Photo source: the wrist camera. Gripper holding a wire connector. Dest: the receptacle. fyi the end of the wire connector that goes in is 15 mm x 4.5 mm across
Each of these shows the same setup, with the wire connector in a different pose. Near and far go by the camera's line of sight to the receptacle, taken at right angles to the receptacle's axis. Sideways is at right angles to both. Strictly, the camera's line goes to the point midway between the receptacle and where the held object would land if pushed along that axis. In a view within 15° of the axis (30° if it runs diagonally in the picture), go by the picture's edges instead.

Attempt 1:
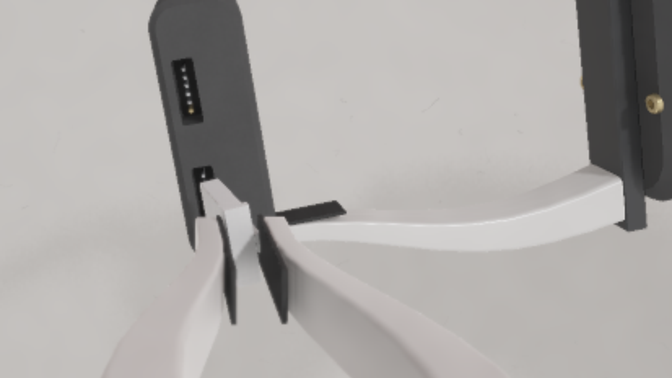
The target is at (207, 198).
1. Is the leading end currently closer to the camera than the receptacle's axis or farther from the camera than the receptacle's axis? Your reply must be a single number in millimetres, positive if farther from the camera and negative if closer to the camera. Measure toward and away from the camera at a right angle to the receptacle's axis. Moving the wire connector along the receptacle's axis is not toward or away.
-0.3
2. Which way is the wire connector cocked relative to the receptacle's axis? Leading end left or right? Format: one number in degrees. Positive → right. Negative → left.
-13
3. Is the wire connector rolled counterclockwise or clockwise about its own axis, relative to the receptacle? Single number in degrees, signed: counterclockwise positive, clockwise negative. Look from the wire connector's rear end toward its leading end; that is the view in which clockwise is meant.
0
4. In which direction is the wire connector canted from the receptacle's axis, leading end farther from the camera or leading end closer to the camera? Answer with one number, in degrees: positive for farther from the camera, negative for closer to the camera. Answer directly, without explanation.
+1
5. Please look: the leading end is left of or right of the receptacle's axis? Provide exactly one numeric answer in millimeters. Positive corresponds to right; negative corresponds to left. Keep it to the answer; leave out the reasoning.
+1.7
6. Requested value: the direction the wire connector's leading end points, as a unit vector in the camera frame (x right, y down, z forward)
[-0.16, -0.18, 0.97]

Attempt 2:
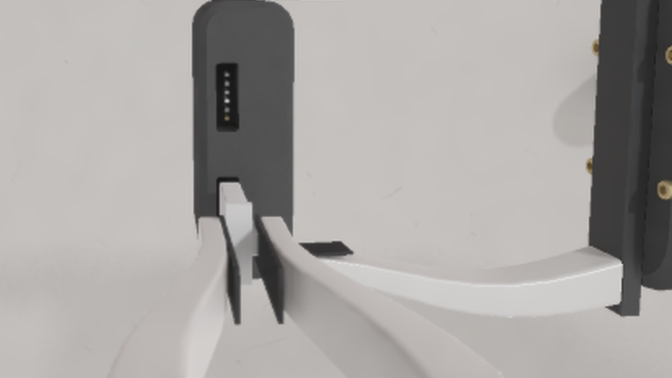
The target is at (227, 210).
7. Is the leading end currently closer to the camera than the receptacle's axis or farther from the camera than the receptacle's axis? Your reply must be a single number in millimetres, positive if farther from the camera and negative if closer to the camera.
0.0
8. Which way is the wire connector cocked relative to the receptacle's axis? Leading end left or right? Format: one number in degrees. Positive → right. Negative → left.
0
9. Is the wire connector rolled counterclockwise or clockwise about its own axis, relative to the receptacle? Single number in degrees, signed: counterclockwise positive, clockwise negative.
0
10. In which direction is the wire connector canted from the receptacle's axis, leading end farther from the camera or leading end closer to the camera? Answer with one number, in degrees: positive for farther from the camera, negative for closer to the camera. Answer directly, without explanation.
0
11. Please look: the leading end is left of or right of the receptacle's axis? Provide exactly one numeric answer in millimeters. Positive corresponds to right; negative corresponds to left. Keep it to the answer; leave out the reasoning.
0.0
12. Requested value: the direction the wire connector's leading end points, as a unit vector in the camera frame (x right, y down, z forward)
[0.02, -0.13, 0.99]

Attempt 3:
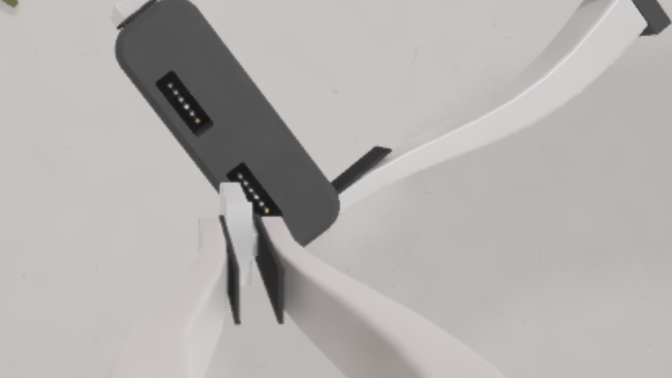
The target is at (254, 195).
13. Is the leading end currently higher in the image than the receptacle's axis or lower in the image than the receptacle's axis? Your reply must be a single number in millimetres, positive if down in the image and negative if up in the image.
+4.4
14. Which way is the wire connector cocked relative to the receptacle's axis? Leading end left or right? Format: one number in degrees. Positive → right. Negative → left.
+2
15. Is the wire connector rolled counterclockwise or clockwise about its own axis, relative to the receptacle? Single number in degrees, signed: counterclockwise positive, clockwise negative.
-37
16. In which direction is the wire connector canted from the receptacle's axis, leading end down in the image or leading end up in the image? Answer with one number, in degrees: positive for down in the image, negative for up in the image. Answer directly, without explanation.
-2
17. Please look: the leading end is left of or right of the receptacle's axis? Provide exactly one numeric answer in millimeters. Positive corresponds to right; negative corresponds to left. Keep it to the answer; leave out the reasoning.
-5.7
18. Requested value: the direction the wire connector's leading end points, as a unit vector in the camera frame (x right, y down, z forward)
[0.02, -0.13, 0.99]

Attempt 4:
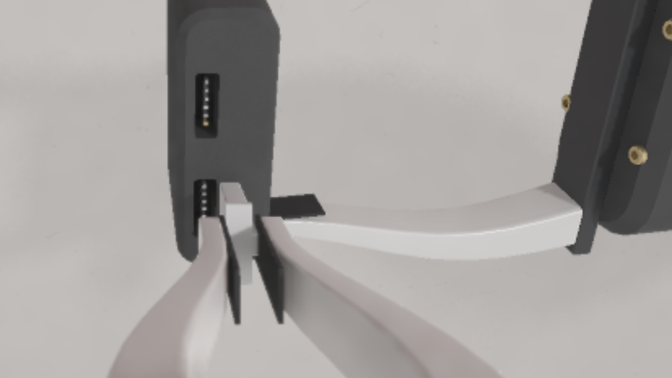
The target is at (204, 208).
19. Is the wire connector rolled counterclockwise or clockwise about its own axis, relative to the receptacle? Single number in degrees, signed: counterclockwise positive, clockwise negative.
0
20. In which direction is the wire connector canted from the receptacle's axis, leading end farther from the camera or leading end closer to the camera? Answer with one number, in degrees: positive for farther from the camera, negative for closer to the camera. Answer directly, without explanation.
+19
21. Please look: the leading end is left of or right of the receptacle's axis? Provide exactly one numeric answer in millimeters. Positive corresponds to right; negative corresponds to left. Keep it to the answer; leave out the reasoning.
+5.2
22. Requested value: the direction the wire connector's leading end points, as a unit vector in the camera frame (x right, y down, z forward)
[0.02, -0.13, 0.99]

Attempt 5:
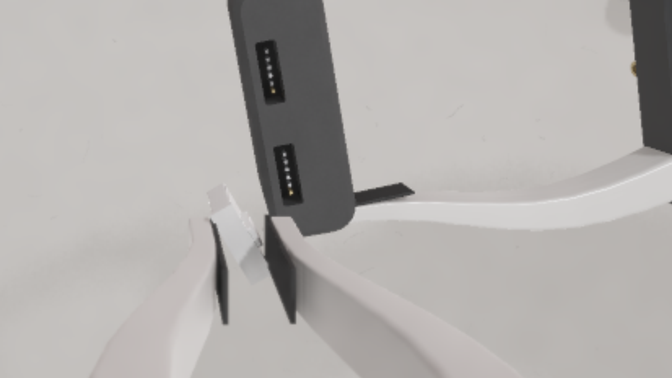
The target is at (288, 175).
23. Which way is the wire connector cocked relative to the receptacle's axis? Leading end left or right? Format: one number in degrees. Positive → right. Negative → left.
-3
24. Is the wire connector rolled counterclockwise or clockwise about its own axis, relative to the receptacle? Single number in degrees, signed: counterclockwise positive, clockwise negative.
+20
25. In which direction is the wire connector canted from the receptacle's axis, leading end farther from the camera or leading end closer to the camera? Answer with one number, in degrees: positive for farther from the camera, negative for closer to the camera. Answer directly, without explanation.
+3
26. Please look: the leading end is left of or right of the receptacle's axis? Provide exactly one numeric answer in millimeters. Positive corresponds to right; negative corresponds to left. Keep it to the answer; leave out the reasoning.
-15.3
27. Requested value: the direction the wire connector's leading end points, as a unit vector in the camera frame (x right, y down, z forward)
[0.02, -0.13, 0.99]

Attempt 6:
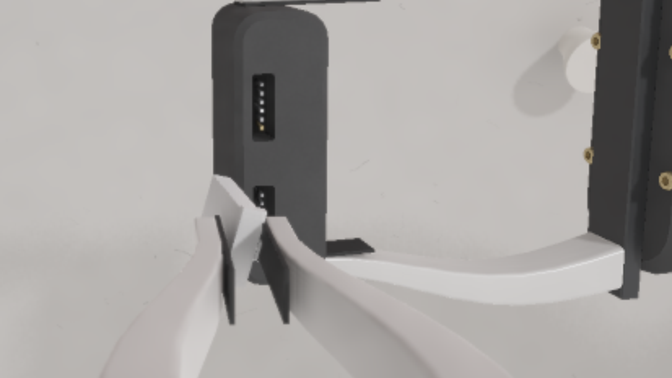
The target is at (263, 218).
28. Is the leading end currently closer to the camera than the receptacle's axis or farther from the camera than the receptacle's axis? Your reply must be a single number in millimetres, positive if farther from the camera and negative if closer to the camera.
-10.3
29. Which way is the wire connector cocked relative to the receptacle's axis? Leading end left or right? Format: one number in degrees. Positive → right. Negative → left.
-4
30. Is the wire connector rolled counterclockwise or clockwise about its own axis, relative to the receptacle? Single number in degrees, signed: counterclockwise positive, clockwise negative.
-15
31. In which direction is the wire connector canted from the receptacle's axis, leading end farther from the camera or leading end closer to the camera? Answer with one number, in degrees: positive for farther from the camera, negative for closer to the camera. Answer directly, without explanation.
-7
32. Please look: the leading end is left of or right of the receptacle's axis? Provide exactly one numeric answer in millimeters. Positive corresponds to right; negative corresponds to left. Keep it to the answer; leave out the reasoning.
-8.7
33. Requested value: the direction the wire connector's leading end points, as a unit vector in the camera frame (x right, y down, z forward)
[-0.19, -0.25, 0.95]

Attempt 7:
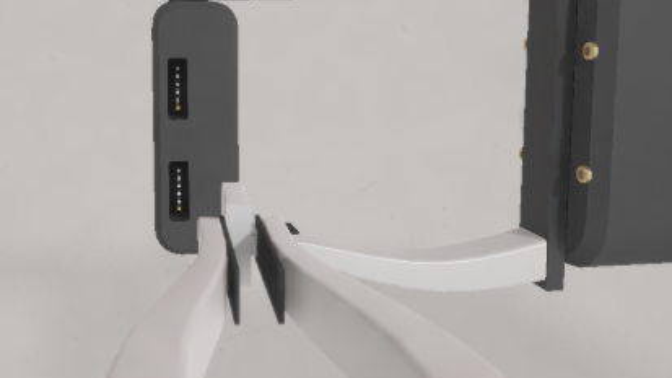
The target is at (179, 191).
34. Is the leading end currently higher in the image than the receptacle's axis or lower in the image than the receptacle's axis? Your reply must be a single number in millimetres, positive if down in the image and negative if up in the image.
-0.6
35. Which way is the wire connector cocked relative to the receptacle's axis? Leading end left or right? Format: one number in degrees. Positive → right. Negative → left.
+1
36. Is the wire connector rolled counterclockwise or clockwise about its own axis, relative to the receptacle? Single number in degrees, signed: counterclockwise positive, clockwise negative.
0
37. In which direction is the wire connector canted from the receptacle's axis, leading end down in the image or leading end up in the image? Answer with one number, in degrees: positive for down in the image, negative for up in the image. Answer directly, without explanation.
-1
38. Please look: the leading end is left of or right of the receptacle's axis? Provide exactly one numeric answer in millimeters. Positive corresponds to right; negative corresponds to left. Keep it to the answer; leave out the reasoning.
+11.1
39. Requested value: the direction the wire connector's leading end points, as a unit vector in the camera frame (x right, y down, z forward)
[0.04, -0.14, 0.99]

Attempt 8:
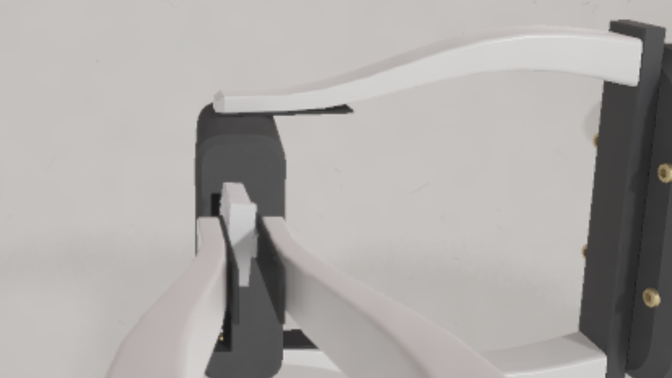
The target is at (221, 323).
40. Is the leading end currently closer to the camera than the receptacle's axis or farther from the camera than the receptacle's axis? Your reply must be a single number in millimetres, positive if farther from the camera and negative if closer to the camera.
-32.5
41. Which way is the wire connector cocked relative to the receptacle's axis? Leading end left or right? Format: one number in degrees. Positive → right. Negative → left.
-4
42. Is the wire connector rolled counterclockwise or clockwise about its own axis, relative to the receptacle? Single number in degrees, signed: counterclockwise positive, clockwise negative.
-6
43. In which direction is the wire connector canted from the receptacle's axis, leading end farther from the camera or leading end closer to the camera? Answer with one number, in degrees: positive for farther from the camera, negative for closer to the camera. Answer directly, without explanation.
+5
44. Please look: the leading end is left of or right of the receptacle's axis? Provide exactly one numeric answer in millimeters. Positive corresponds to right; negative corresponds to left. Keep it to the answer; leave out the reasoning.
+3.1
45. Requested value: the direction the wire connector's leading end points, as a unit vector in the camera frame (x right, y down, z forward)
[0.02, -0.13, 0.99]
